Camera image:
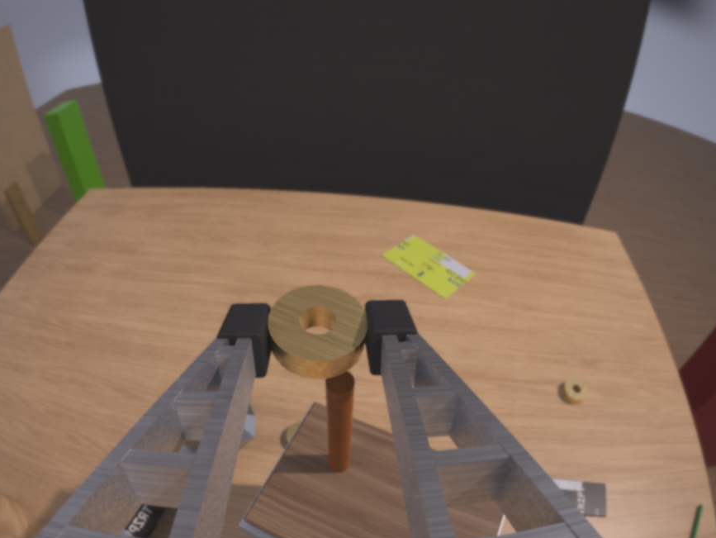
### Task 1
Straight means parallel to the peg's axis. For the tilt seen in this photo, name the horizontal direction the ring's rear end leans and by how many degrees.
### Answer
Right, 3°
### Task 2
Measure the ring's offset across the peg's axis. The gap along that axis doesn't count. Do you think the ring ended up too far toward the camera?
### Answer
No
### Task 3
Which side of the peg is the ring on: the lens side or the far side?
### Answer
the far side
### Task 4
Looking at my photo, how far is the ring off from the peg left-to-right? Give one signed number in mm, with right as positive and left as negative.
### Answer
-5.4 mm
